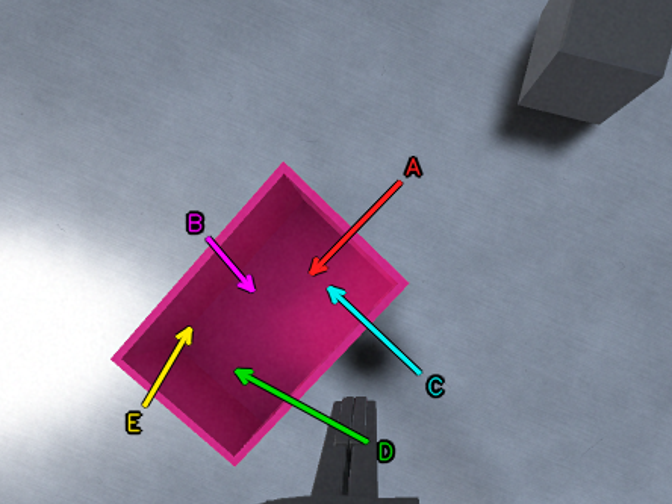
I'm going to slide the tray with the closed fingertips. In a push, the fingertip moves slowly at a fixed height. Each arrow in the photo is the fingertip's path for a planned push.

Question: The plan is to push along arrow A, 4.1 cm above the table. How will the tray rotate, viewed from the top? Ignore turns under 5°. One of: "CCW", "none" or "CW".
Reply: none
